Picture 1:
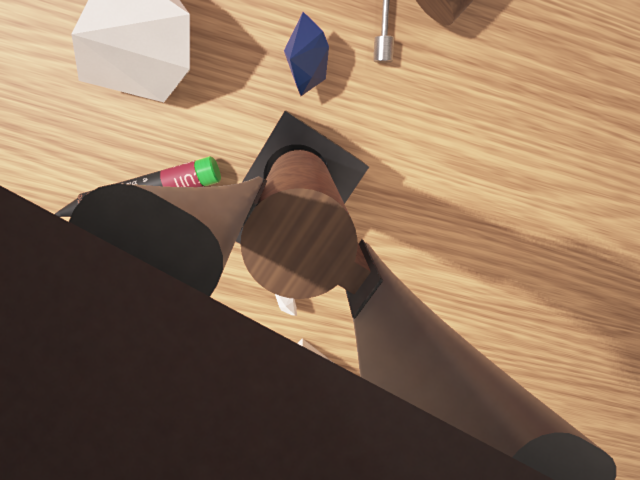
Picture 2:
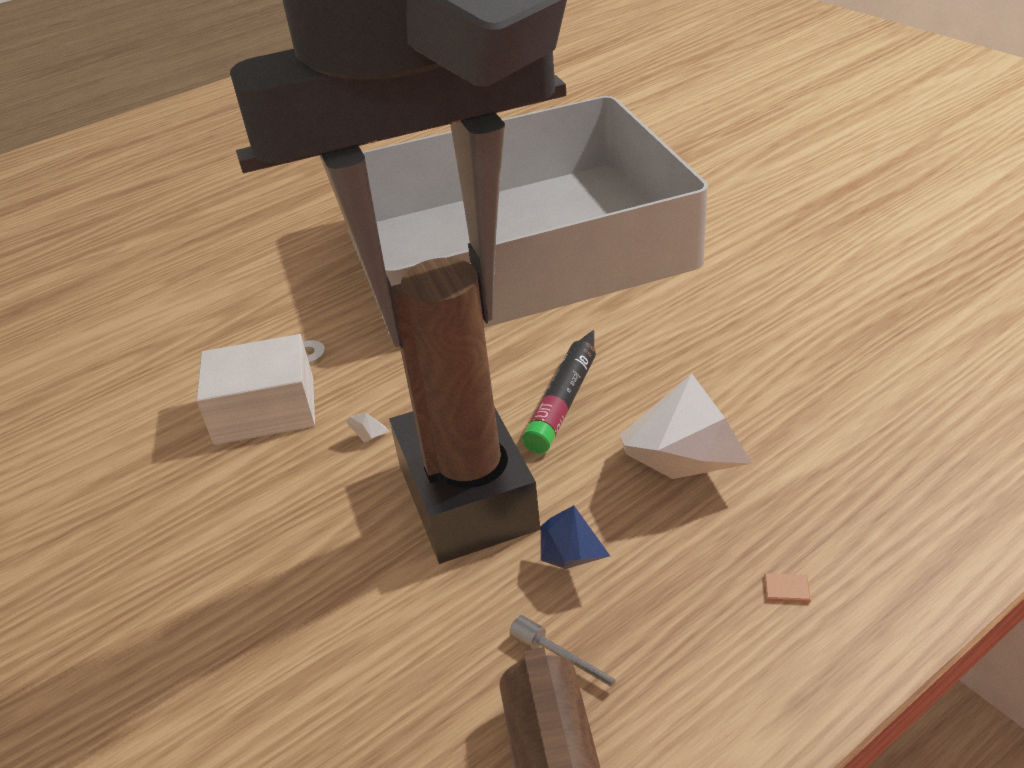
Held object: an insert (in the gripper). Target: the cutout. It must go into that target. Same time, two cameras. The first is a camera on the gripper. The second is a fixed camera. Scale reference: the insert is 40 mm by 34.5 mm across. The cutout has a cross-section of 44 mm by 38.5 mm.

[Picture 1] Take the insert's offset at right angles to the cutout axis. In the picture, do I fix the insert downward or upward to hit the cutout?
Fix it upward in the picture.

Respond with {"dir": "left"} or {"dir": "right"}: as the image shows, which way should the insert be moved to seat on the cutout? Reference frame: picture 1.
{"dir": "left"}
